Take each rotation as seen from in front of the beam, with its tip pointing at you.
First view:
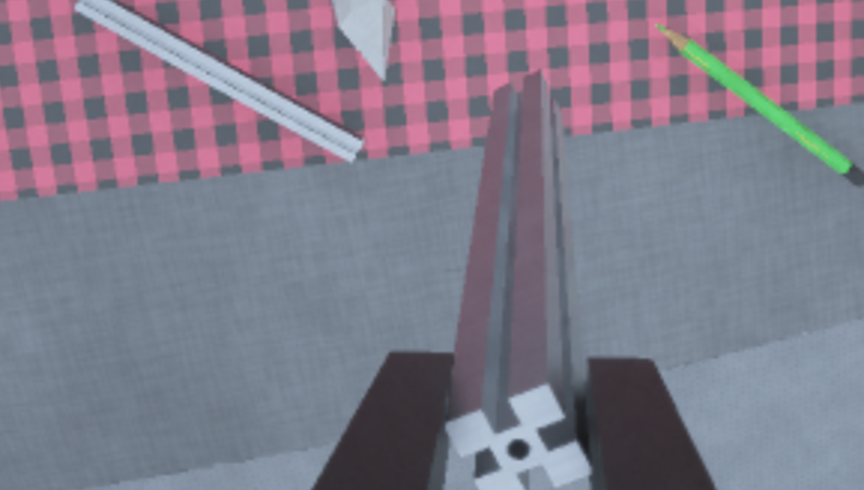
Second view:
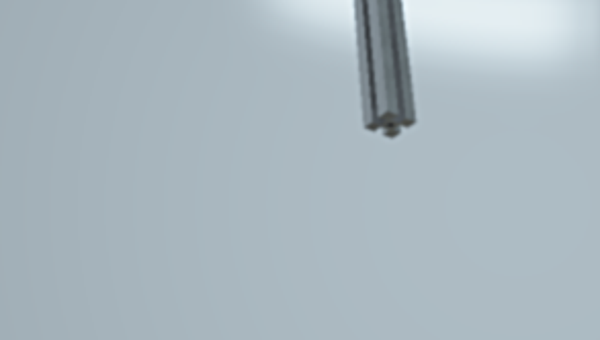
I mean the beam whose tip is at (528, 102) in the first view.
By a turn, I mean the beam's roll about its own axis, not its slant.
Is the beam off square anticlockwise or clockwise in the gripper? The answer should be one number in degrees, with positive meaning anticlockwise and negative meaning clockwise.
-26
